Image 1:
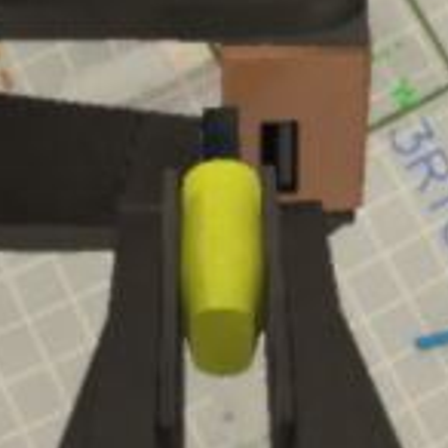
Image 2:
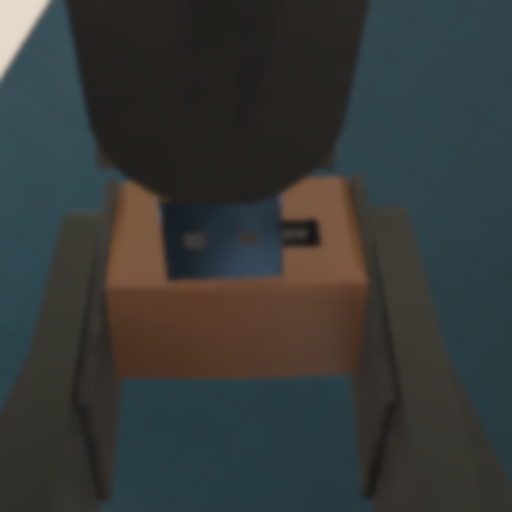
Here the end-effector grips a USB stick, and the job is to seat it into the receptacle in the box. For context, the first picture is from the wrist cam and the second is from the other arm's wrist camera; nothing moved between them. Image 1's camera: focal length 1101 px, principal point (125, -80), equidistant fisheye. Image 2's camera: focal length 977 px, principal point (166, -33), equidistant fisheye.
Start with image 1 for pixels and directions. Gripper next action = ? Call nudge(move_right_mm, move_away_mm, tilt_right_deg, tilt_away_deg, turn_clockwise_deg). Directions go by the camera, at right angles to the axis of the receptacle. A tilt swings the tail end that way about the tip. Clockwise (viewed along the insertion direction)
nudge(7.1, 4.7, 1, 2, 0)

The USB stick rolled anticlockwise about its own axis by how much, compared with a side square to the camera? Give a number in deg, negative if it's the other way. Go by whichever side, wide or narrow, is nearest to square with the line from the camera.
1

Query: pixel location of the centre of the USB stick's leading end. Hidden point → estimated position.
(221, 144)

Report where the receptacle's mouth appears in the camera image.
(279, 159)

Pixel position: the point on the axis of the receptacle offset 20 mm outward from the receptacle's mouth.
(289, 272)

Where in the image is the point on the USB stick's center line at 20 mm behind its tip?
(222, 255)

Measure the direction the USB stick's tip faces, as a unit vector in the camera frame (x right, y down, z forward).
[0.07, -0.44, 0.89]

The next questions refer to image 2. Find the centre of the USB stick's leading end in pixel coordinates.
(224, 266)

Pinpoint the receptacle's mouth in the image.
(264, 234)

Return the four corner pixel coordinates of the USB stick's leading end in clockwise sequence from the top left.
(167, 254), (281, 249), (283, 277), (166, 283)

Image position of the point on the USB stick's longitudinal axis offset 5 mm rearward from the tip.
(222, 230)

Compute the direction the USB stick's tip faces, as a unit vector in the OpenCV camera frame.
[0.08, 0.91, 0.41]

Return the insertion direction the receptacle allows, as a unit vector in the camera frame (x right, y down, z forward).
[0.05, 0.91, 0.41]

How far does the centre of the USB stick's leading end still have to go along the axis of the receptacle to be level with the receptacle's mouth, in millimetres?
1.8 mm

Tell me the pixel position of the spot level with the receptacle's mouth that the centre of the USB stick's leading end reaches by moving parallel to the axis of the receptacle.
(224, 279)

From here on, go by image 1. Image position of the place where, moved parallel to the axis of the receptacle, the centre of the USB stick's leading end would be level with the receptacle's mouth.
(221, 134)

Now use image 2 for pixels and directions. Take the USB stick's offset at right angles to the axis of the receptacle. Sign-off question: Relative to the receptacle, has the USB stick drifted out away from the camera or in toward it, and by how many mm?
In toward the camera, 7.4 mm
